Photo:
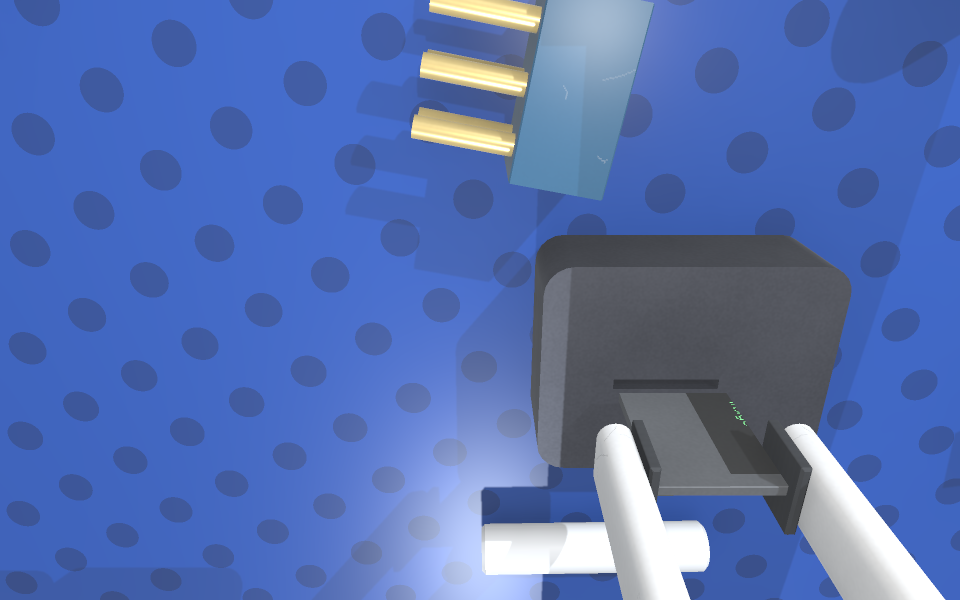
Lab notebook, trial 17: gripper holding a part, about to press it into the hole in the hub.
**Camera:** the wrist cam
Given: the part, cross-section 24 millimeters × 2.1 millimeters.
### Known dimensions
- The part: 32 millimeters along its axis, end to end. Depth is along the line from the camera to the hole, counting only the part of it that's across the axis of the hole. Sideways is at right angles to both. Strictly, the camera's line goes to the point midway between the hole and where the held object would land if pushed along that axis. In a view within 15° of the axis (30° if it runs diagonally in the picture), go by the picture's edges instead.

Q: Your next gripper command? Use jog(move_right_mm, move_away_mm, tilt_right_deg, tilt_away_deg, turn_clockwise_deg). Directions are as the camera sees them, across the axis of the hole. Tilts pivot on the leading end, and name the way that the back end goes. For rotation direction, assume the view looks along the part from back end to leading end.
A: jog(0.0, 0.0, 0, 0, 0)
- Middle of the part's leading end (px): (672, 396)
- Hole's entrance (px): (665, 384)
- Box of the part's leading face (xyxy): [618, 392, 726, 400]
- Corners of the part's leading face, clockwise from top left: (619, 392), (726, 392), (724, 400), (618, 400)
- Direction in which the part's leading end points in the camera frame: [0.00, -0.40, 0.92]
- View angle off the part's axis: 36°

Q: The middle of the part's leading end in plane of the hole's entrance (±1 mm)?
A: No
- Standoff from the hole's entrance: 5 mm
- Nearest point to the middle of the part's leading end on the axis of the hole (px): (672, 396)
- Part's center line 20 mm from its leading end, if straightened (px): (699, 450)
